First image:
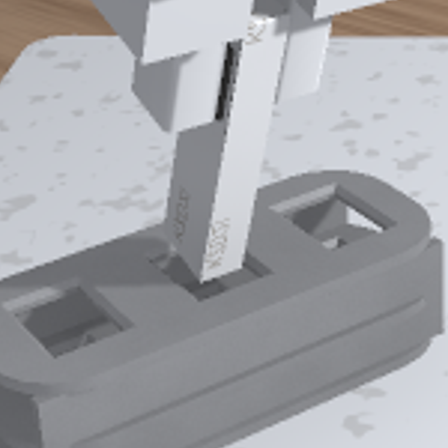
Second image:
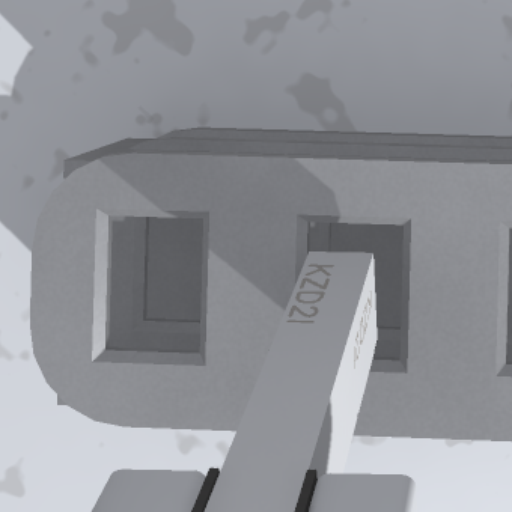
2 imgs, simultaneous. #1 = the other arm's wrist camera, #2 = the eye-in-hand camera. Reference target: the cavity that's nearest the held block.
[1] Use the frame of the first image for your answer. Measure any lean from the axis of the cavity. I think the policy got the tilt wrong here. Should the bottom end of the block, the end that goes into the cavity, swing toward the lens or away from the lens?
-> toward
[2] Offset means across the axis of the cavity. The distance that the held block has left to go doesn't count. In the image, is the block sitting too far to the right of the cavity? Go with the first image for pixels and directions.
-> No
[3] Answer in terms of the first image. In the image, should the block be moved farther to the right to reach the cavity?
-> Yes
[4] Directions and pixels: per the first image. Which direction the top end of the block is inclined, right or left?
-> It is inclined to the right.
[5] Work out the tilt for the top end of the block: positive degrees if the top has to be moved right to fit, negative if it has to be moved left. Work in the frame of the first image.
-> -10°
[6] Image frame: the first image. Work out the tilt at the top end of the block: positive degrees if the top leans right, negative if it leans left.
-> +10°
